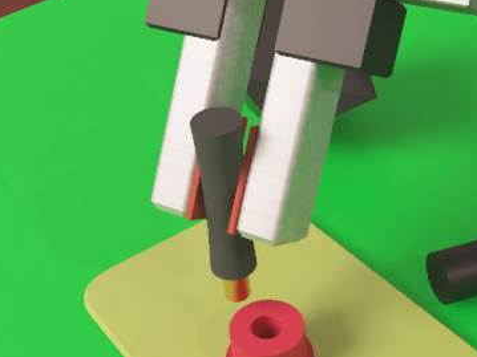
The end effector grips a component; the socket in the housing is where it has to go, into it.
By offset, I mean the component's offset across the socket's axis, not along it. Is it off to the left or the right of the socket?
left

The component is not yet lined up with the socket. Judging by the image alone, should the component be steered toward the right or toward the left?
Toward the right

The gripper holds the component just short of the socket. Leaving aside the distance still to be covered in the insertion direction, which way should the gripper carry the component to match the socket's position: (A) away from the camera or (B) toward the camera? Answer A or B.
B
